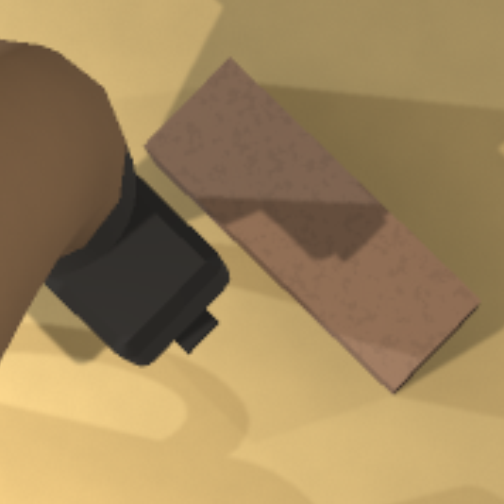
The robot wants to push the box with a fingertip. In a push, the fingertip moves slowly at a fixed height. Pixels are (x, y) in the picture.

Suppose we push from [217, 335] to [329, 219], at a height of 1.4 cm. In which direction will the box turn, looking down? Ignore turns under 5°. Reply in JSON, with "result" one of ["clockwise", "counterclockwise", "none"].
{"result": "none"}
